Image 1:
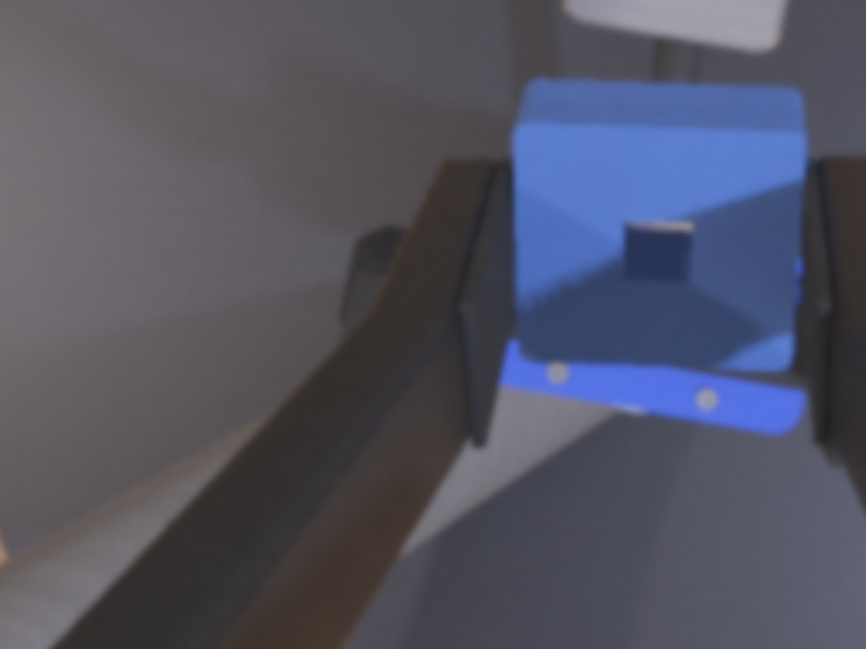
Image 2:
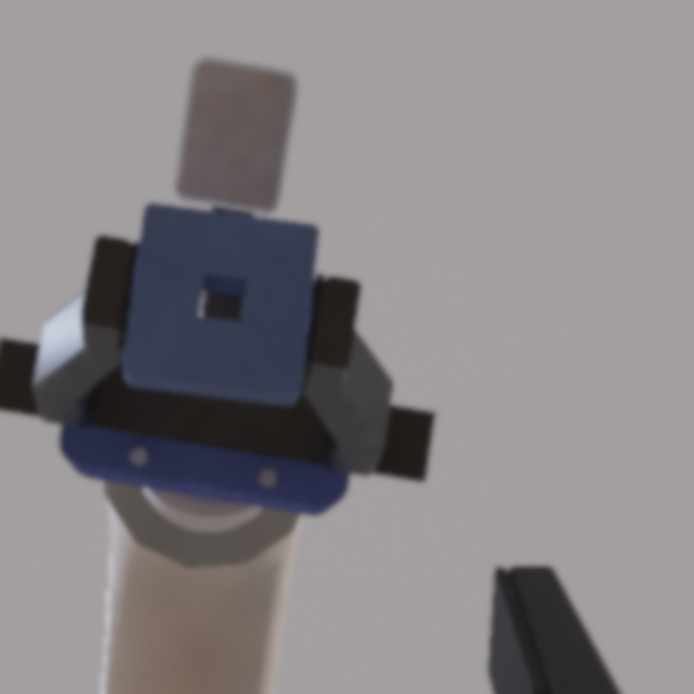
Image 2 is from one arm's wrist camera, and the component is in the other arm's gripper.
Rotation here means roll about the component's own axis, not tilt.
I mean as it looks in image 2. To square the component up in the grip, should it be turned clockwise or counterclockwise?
Clockwise
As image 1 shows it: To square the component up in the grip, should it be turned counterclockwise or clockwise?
Counterclockwise
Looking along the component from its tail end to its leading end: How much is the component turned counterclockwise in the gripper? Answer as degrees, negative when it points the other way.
-2.7
